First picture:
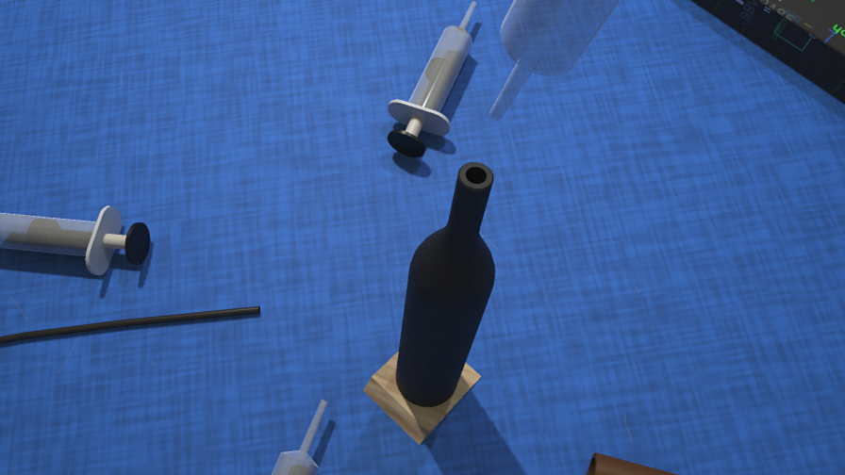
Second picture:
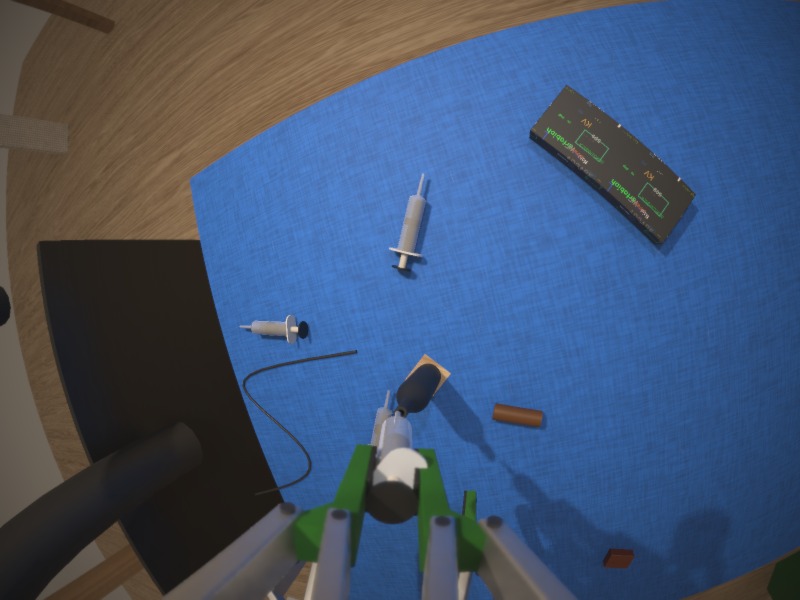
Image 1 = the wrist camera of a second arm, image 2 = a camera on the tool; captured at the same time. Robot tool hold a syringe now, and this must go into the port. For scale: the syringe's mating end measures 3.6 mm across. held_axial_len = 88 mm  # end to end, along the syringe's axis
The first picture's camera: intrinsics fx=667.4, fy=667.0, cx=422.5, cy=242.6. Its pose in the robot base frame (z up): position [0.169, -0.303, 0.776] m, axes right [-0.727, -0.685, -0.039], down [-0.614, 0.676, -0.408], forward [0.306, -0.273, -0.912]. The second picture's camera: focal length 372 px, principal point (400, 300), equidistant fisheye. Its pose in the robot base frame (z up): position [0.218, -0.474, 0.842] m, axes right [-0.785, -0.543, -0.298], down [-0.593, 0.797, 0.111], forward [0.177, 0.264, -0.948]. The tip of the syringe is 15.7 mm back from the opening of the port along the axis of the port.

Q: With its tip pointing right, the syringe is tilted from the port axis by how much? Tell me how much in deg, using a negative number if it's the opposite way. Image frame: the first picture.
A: -11

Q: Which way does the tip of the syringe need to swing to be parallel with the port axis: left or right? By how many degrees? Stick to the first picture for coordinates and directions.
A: Right, 11 degrees

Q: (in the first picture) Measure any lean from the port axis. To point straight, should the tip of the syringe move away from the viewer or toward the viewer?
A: toward

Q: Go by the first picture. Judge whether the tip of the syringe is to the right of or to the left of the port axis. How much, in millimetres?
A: Right, 1.0 mm

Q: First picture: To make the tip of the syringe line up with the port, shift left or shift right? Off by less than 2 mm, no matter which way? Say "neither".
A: neither

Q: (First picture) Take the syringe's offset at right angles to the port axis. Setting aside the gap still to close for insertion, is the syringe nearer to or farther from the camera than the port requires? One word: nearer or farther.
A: farther

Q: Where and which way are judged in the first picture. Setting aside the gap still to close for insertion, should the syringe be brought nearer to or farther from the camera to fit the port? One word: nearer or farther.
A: nearer
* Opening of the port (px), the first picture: (476, 175)
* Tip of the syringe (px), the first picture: (496, 114)
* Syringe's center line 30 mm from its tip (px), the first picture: (557, 13)
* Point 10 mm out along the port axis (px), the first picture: (483, 146)
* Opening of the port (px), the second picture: (400, 413)
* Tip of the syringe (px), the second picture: (397, 413)
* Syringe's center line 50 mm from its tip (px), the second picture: (395, 454)
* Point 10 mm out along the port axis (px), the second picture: (397, 417)
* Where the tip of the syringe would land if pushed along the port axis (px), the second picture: (403, 406)
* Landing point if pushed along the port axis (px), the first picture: (484, 161)
